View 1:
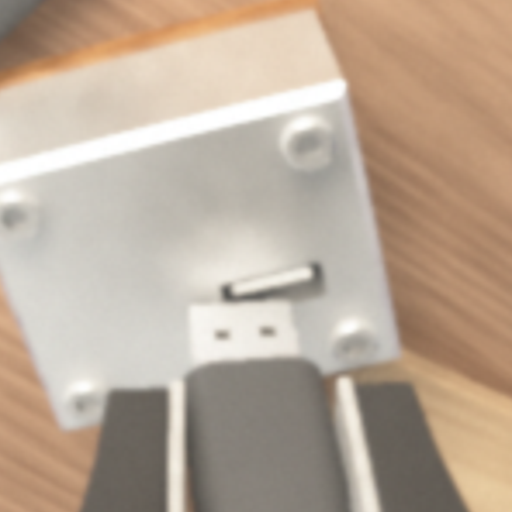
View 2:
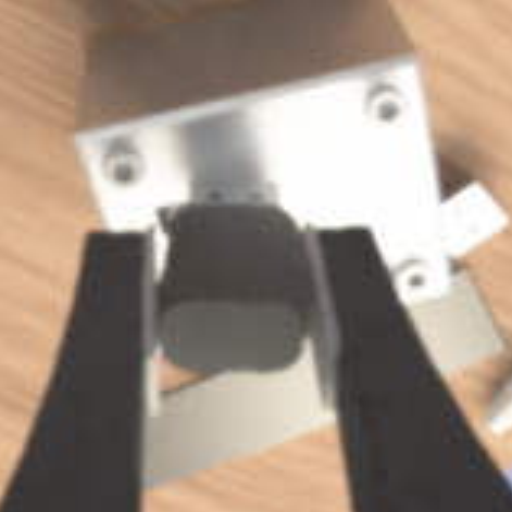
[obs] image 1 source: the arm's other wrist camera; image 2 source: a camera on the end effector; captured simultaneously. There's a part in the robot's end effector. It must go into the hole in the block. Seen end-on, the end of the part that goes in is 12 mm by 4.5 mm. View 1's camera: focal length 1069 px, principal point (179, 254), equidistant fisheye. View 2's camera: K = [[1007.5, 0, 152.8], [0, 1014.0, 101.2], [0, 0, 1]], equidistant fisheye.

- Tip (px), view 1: (238, 316)
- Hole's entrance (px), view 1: (273, 290)
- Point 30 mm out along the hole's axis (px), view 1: (296, 447)
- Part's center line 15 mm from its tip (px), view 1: (254, 403)
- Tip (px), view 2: (235, 195)
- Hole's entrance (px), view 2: (202, 212)
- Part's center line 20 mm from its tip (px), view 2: (233, 266)
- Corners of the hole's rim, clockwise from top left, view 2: (152, 207), (244, 186), (252, 217), (161, 237)
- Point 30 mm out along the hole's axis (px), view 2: (210, 362)
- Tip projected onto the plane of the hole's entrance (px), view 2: (234, 192)
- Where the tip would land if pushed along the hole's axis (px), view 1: (238, 312)
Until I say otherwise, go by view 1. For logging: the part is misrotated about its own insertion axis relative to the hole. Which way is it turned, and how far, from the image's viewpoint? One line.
clockwise 14 degrees
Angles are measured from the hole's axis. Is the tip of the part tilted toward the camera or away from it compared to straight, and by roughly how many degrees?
Toward the camera, 9°
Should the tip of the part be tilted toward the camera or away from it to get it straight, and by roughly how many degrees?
Away from the camera, 9°
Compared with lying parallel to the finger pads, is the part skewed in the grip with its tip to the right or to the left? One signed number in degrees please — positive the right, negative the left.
-4
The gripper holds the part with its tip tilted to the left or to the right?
The tip is tilted to the left.
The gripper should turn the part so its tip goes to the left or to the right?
So the tip goes to the right.
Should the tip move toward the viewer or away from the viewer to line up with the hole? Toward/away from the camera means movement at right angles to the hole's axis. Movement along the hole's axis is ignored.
Toward
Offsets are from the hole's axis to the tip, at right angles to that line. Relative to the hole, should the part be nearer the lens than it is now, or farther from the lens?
Nearer
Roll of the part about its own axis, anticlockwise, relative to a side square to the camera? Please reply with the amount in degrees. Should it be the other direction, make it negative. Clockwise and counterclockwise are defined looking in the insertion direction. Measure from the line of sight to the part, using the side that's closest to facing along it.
-9
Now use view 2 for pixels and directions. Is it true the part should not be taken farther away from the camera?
No
